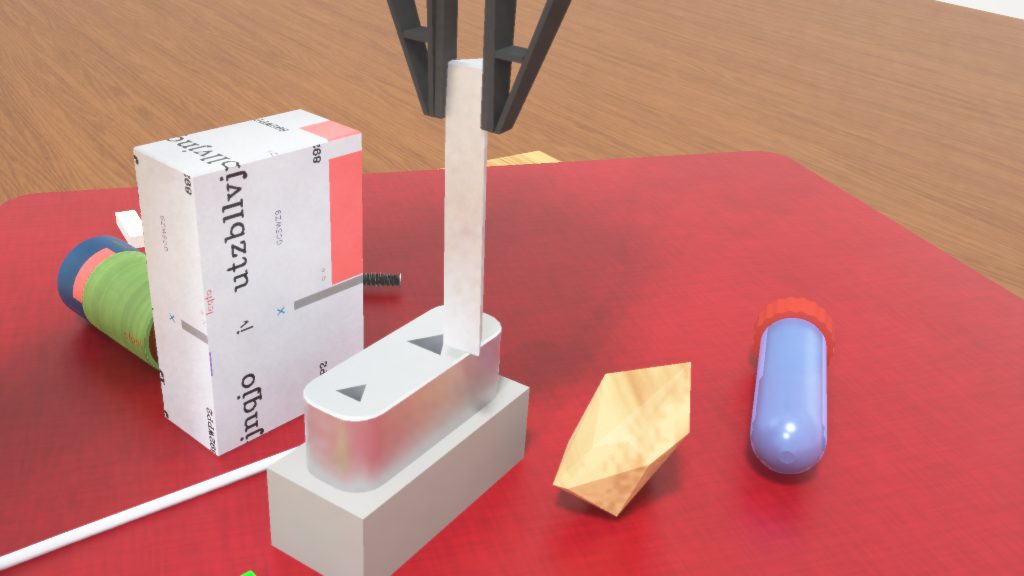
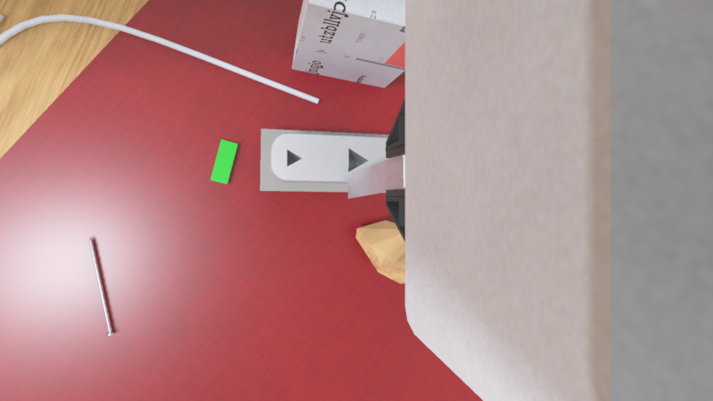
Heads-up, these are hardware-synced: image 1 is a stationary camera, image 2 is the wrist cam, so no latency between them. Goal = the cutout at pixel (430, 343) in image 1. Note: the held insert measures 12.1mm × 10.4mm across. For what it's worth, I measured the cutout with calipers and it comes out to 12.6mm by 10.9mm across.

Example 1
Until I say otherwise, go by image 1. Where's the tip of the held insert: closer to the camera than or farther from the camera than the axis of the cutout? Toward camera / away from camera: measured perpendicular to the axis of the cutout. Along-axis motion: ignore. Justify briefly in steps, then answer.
Image 1: leading end at (468,347), cutout at (430,343)
Image 2: leading end at (353,187), cutout at (355,160)
Let g be the gap along the axis, d the offset away from image 1's camera, and s the offset to the right in image 1
s ≈ 10.7 mm
In image 1 it looks -1.1 mm out along the axis: 0.86 g + 0.51 d - 0.01 s = -1.1
In image 2 it looks -5.2 mm out along the axis: 0.23 g + 0.94 d + 0.26 s = -5.2
Solving: g = 4.5 mm, d = -9.6 mm
Answer: closer

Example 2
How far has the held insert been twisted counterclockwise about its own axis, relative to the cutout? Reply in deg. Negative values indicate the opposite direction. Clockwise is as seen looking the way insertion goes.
1

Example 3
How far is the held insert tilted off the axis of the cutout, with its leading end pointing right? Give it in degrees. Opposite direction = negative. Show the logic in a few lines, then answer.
Leading end at (468,347)
50 mm back along its center line: (471,176)
If it were straight, that would be at (476,180)
The difference has a component of 4.4 px left
At about 3.87 px/mm, that's 4.4 / 3.87 = 1.1 mm
Its back end leans asin(1.1 / 50) = 1° that way, so its leading end points right
Answer: 1

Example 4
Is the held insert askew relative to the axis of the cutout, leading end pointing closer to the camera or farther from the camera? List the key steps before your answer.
If it were straight, the held insert would be seen about 59° from end-on
It's seen about 63° from end-on
Its back end leans 63 - 59 = 4° farther from the camera, so its leading end points closer to the camera
Answer: closer
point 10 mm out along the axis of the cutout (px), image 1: (431,313)
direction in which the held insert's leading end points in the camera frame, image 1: [-0.04, 0.92, 0.40]
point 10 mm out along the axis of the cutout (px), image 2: (359,158)
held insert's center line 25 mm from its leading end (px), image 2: (367,183)
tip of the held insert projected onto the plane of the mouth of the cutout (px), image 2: (352,187)
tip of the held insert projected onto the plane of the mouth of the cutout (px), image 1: (467,361)
